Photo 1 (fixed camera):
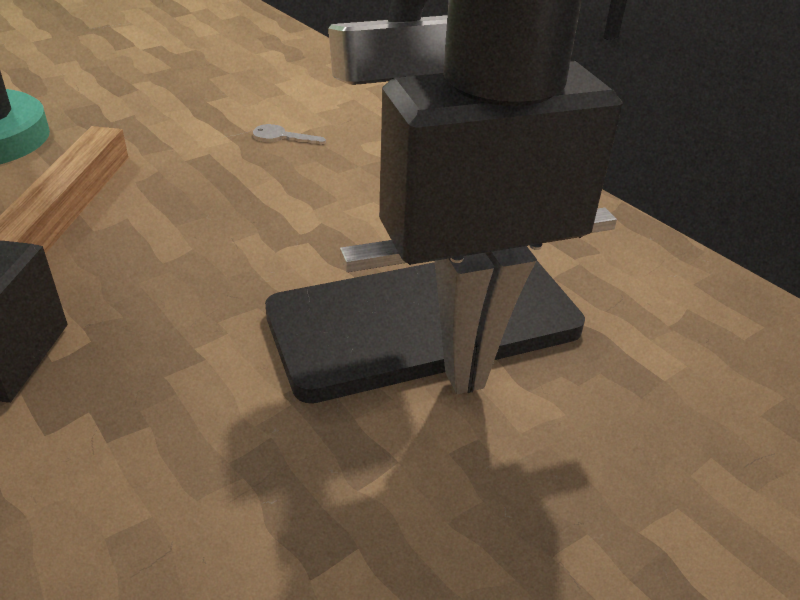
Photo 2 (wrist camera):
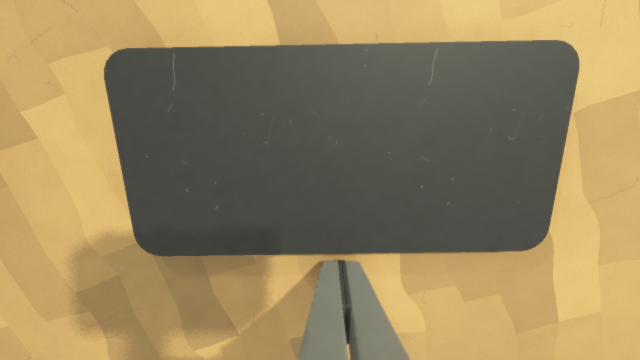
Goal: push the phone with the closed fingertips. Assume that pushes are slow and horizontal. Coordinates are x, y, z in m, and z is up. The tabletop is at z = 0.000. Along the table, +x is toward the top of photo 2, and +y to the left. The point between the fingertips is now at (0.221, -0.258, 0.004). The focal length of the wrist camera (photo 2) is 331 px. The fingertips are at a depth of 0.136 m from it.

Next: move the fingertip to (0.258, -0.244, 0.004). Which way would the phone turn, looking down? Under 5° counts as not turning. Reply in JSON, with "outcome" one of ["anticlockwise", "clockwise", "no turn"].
{"outcome": "clockwise"}

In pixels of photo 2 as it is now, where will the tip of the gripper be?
(304, 190)

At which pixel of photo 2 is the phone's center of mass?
(339, 155)

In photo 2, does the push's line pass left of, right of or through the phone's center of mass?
Left of it
